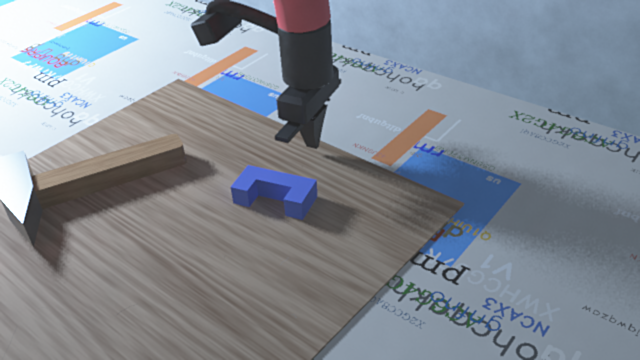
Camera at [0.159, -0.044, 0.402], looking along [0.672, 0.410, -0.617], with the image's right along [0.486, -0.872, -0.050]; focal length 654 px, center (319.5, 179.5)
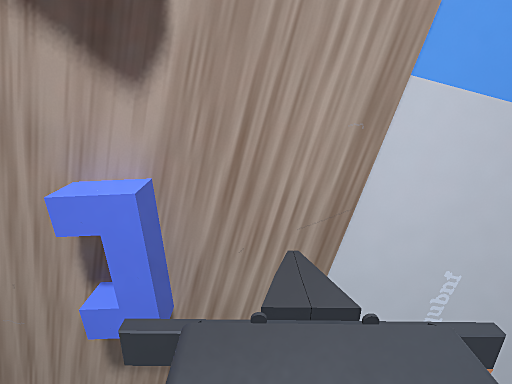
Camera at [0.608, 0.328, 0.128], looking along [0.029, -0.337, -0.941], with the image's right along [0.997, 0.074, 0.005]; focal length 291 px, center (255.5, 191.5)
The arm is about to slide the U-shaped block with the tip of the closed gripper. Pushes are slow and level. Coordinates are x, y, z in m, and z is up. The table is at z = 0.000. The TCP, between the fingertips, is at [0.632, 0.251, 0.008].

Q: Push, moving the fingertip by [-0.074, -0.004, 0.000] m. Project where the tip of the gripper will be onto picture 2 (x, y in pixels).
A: [136, 258]

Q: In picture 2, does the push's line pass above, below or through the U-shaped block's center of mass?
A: Through it

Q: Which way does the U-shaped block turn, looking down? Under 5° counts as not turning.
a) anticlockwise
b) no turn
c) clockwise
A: b
